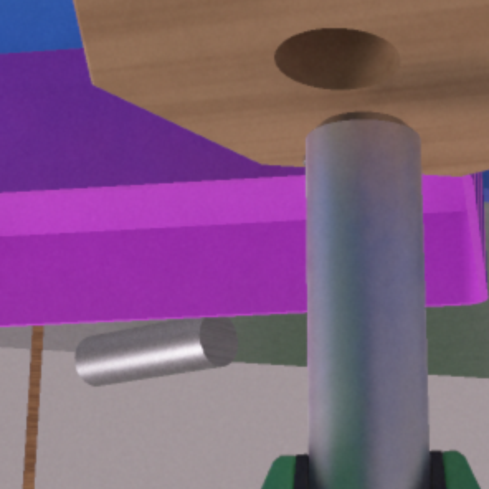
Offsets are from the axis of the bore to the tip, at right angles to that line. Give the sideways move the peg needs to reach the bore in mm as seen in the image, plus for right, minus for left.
-3.6 mm

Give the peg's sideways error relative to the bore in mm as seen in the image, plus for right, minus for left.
+3.6 mm

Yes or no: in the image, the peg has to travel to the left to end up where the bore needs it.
Yes

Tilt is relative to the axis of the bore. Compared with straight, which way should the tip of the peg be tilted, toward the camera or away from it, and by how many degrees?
Away from the camera, 3°

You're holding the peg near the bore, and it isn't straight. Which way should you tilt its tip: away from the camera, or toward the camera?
away

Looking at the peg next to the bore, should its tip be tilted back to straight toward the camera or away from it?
Its tip should be tilted back away from the camera.

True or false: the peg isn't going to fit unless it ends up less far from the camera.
True

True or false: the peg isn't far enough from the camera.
False

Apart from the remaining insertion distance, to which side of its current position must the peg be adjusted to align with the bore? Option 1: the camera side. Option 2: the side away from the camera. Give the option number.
1
